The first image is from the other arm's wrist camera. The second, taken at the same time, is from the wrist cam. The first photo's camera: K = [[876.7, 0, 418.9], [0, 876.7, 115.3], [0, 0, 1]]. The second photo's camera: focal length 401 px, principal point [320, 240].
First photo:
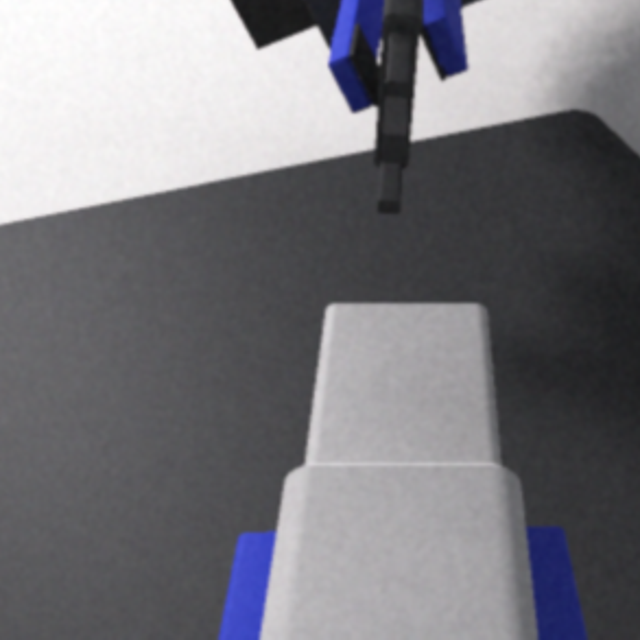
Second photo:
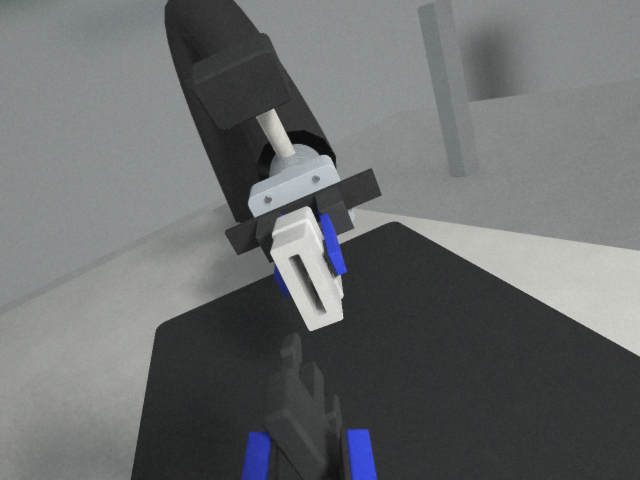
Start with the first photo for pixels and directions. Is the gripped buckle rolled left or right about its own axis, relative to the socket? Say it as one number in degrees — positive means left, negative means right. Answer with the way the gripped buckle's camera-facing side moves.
-4
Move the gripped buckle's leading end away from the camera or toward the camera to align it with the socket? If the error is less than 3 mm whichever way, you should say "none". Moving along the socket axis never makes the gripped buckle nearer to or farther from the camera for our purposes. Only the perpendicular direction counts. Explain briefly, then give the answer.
The first photo: leading end at [393, 150], socket at [407, 444]
The second photo: leading end at [312, 370], socket at [307, 286]
Let g be the gap along the axis, d the offset away from the first photo's camera, and s the offset to the right in the first photo
s ≈ -3.6 mm
In the first photo it looks 49.1 mm out along the axis: 0.77 g - 0.63 d - 0.01 s = 49.1
In the second photo it looks 25.1 mm out along the axis: 0.46 g + 0.79 d + 0.41 s = 25.1
Solving: g = 61.8 mm, d = -2.3 mm
So: none
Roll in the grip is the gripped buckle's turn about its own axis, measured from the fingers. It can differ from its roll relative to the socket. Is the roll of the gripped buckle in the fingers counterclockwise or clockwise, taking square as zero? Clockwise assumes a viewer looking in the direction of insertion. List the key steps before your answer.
Across its leading end, its midline runs from [381, 149] to [405, 151]
Square in the fingers, that would run from [382, 154] to [404, 146]
So it's rolled about 28° counterclockwise
So: Counterclockwise
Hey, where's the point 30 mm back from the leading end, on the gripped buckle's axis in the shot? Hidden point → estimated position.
[397, 73]
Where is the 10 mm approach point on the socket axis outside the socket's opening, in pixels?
[409, 380]
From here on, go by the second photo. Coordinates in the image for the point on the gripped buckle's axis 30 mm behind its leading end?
[311, 455]
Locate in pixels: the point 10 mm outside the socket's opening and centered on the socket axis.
[307, 297]
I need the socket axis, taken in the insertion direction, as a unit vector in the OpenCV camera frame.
[-0.01, -0.35, 0.94]
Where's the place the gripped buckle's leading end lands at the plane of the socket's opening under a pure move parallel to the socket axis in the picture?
[313, 279]
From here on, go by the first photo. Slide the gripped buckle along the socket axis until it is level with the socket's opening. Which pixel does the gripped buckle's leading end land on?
[378, 431]
